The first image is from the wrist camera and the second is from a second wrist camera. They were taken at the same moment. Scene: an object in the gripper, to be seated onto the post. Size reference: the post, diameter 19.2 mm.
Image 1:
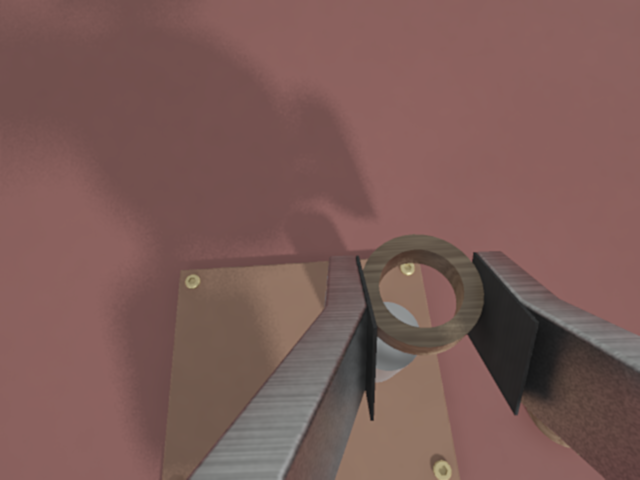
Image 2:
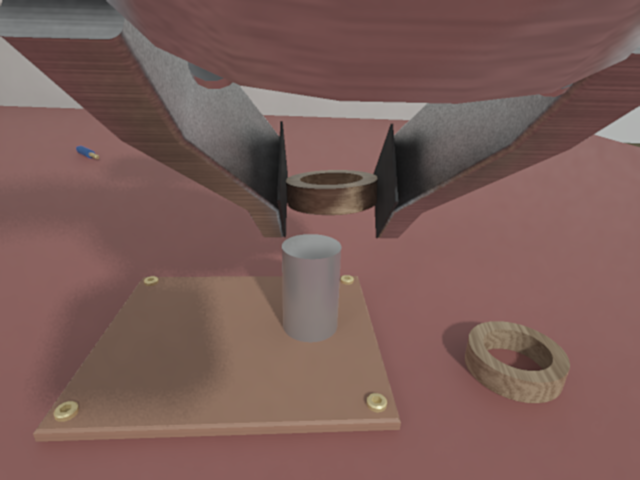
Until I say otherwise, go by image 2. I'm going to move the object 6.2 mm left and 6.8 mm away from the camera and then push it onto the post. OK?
No. That move goes the wrong way. Tilt the object's rear end 3° right and 4° towards the camera, pivoting on its leading end. Shift the object 6.2 mm left and 6.8 mm towards the camera. Then push it straight on.
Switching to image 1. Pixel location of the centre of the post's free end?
(386,335)
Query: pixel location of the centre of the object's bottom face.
(416,298)
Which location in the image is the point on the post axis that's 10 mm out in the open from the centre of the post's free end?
(392,326)
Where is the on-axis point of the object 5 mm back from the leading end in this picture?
(419,291)
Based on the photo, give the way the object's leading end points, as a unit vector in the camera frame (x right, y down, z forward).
[0.06, 0.49, 0.87]
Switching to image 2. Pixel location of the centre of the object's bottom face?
(331,202)
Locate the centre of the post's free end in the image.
(311,245)
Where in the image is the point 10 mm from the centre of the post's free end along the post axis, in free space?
(312,217)
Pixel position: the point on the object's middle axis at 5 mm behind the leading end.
(331,187)
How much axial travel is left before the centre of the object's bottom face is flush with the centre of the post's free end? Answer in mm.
12.6 mm
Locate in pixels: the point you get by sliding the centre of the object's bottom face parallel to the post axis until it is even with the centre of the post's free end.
(330,238)
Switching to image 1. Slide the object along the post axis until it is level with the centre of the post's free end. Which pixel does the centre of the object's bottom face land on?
(406,311)
